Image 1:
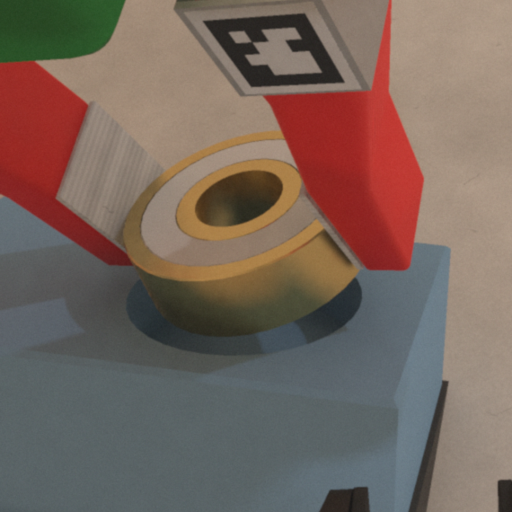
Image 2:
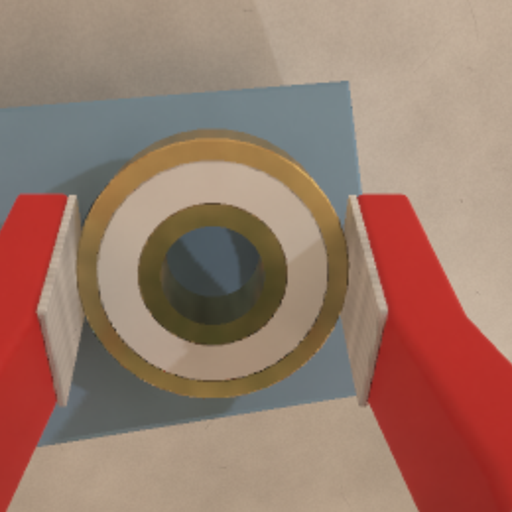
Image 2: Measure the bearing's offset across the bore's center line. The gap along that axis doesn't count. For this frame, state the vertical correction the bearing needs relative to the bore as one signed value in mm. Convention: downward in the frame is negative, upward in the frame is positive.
-2.6 mm
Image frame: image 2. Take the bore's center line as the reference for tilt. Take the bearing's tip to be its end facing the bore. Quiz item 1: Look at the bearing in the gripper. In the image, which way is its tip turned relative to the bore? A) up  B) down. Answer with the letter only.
A
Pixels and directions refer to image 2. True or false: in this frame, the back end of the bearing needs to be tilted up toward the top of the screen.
True
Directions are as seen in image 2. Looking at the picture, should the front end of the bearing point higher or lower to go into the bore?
lower
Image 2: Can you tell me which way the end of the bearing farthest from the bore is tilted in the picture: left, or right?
Left
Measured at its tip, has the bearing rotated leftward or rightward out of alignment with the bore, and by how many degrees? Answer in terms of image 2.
Rightward, 9°
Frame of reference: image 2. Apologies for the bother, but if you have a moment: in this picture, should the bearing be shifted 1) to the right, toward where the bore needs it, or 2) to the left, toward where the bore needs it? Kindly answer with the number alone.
2
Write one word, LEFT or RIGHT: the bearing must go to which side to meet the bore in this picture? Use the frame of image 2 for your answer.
LEFT
